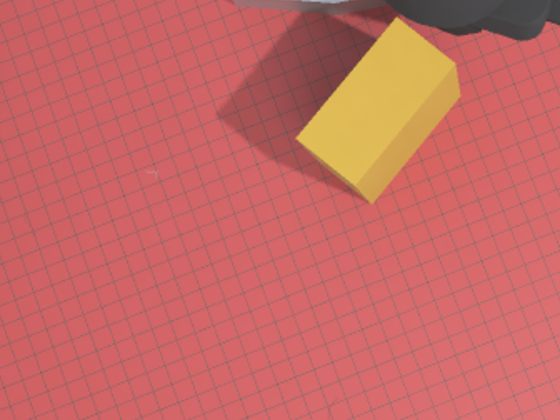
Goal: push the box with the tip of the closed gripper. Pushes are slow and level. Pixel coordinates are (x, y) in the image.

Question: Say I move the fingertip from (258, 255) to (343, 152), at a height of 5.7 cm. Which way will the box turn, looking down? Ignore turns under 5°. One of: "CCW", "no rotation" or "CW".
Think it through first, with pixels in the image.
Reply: In the image, it goes mostly up.
The center of mass is at (383, 115). Projected to the push's height, it's at (379, 108).
The push's line passes through the center of mass.
Pushing up, through the center of mass, slides it with almost no turn.
Answer: no rotation
